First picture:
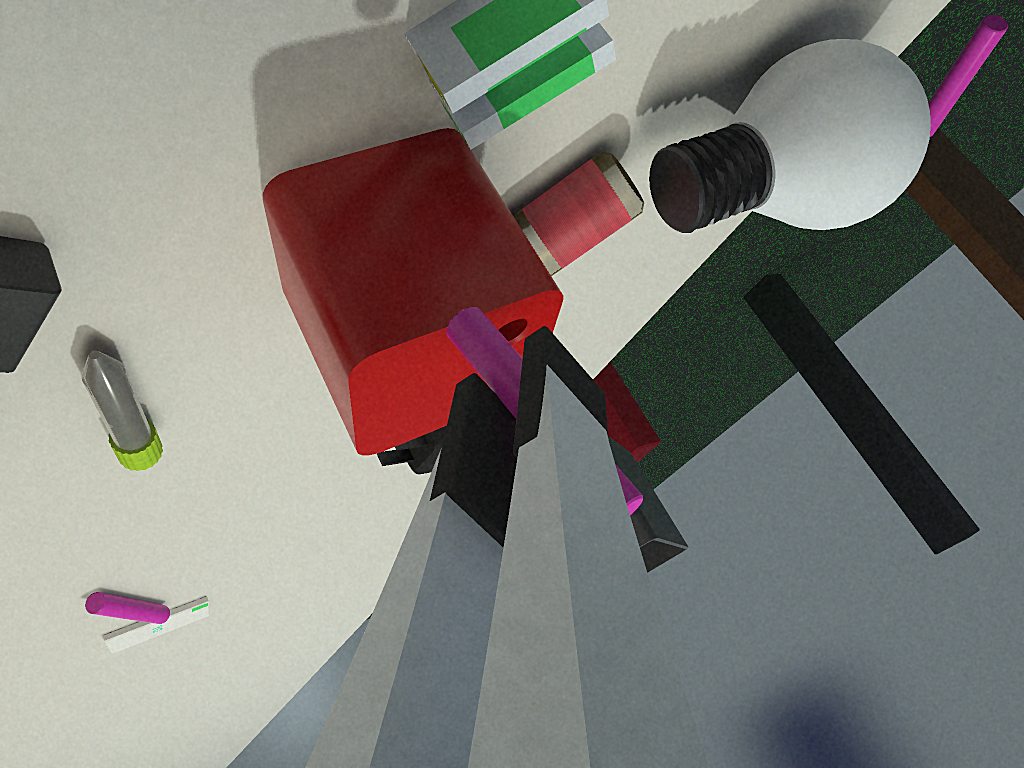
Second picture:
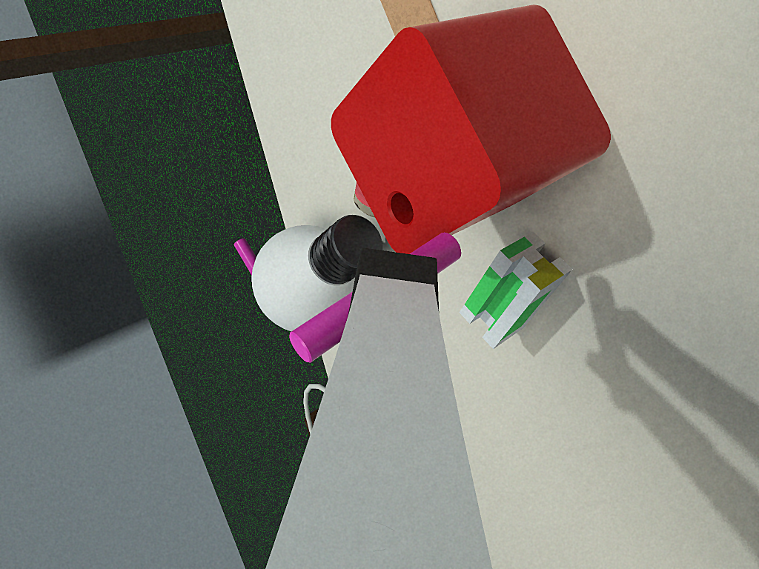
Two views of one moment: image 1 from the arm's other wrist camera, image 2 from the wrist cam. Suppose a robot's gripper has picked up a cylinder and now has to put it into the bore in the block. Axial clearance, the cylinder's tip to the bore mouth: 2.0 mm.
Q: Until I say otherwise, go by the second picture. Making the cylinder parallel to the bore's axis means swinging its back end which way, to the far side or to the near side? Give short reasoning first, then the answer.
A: Leading end at [450, 245]
50 mm back along its center line: [312, 339]
If it were straight, that would be at [312, 316]
The difference has a component of 12.2 px to the far side
At about 1.83 px/mm, that's 12.2 / 1.83 = 6.7 mm
Its back end leans asin(6.7 / 50) = 8° that way, so its leading end points to the near side
Final answer: Near side
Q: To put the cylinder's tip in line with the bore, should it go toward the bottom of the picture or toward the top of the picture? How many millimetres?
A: 16.3 mm up
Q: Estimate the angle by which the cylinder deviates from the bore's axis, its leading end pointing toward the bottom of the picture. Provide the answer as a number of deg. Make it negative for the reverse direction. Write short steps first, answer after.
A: Leading end at [450, 245]
50 mm back along its center line: [312, 339]
If it were straight, that would be at [312, 316]
The difference has a component of 22.9 px toward the bottom of the picture
At about 4.04 px/mm, that's 22.9 / 4.04 = 5.7 mm
Its back end leans asin(5.7 / 50) = 7° that way, so its leading end points toward the top of the picture
Final answer: -7
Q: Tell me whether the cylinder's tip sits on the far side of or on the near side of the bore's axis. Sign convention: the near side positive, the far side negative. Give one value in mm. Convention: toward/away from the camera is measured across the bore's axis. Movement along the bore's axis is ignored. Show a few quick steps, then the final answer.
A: The second picture: leading end at [450, 245], bore at [399, 209]
The first picture: leading end at [462, 321], bore at [510, 334]
Let g be the gap along the axis, d the offset away from the second picture's camera, and s the offset downward in the second picture
s ≈ 16.3 mm
In the second picture it looks -9.5 mm out along the axis: 0.78 g + 0.63 d - 0.04 s = -9.5
In the first picture it looks -7.5 mm across the axis (right is positive): 0.89 d + 0.45 s = -7.5
Solving: g = 2.1 mm, d = -16.7 mm
Final answer: +16.7
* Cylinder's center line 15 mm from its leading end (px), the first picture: [503, 369]
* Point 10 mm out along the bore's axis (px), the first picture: [529, 367]
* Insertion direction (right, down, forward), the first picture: [-0.46, -0.81, 0.37]
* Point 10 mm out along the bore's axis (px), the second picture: [376, 219]
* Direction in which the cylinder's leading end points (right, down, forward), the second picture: [0.75, -0.50, 0.43]
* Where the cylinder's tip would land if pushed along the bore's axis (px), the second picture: [455, 243]
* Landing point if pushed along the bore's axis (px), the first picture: [458, 314]
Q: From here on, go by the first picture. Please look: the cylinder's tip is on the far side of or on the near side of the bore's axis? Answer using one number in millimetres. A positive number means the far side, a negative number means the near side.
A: -21.9
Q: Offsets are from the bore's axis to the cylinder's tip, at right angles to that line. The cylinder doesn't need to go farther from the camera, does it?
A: Yes, it does.
